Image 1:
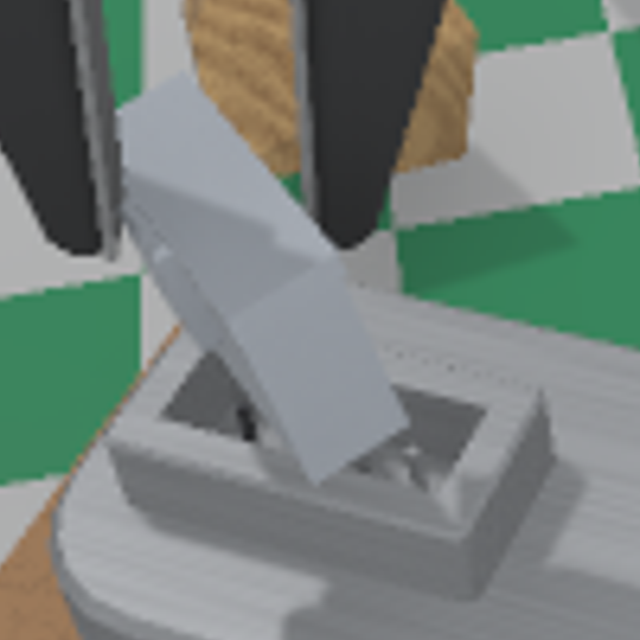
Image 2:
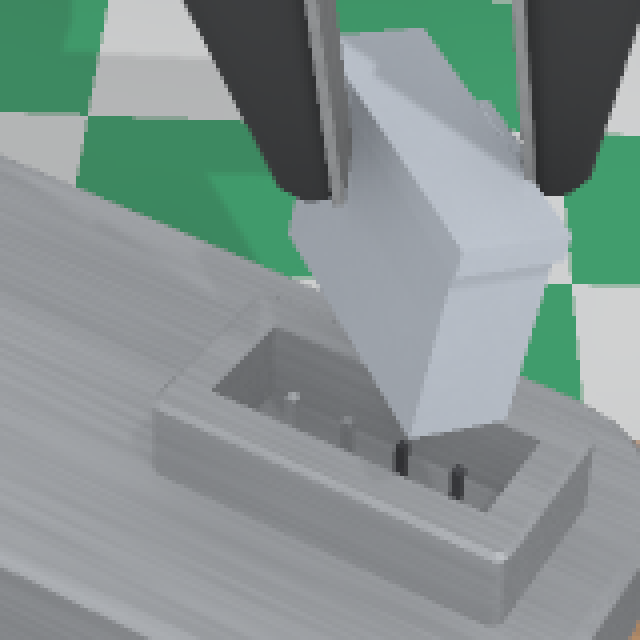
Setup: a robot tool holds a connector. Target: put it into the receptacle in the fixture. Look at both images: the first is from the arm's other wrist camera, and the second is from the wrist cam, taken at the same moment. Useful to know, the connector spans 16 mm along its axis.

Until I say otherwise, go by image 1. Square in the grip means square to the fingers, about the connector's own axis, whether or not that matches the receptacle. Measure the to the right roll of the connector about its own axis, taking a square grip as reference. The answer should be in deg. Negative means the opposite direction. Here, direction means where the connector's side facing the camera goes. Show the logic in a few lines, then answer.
Across its lower end, its midline runs from x=246, y=393 to x=337, y=335
Square in the fingers, that would run from x=240, y=375 to x=343, y=353
So it's rolled about 28° to the right
=> 28
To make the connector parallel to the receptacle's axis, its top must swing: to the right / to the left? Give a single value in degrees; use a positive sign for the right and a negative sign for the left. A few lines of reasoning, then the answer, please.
Lower end at x=292, y=364
10 mm back along its center line: x=237, y=256
If it were straight, that would be at x=260, y=247
The difference has a component of 23.9 px to the left
At about 16.95 px/mm, that's 23.9 / 16.95 = 1.4 mm
Its top leans asin(1.4 / 10) = 8° that way, so its lower end points to the right
=> 8
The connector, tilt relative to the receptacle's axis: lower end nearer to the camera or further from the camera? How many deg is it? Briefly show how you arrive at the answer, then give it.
Lower end at x=292, y=364
10 mm back along its center line: x=237, y=256
If it were straight, that would be at x=260, y=247
The difference has a component of 0.7 px nearer to the camera
At about 11.17 px/mm, that's 0.7 / 11.17 = 0.1 mm
Its top leans asin(0.1 / 10) = 1° that way, so its lower end points further from the camera
=> 1° further
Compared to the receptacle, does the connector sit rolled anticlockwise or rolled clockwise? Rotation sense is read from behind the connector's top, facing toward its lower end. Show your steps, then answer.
Across its lower end, its midline runs from x=246, y=393 to x=337, y=335
Matched to the receptacle, that would run from x=267, y=405 to x=315, y=323
So it's rolled about 35° clockwise
=> clockwise
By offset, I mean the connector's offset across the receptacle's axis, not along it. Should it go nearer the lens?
No
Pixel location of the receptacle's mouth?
x=321, y=412
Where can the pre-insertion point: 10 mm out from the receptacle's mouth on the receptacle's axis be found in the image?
x=292, y=302
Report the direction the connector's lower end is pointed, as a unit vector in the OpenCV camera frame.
[0.27, 0.70, 0.66]
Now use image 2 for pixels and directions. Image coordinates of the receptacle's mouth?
x=375, y=415
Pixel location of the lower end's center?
x=392, y=327
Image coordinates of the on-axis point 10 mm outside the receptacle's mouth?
x=382, y=302
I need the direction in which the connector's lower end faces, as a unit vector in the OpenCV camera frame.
[-0.26, 0.80, 0.54]
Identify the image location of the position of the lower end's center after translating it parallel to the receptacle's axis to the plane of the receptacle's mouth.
x=388, y=398
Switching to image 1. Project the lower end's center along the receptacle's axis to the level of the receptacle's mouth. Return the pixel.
x=310, y=433
